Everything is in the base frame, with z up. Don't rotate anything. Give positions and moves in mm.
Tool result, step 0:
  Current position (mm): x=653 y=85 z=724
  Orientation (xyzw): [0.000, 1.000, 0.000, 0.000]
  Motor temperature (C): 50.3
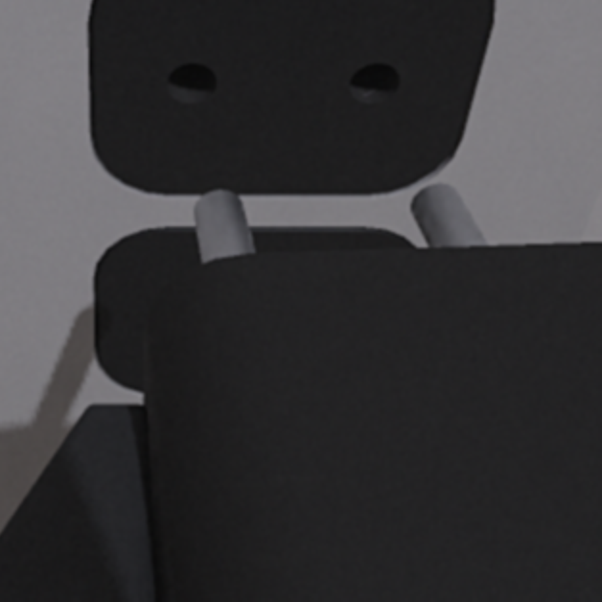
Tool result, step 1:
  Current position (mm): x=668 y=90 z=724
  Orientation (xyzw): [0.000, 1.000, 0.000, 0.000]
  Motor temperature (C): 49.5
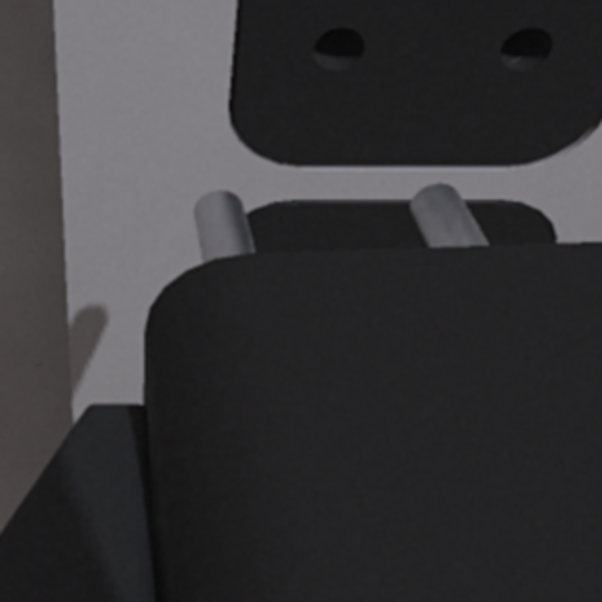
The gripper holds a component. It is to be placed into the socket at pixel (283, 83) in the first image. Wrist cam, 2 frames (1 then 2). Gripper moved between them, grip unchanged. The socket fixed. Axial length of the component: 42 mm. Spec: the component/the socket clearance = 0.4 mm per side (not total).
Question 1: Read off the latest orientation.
[0.000, 1.000, 0.000, 0.000]
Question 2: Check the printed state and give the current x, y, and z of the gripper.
x=668 y=90 z=724
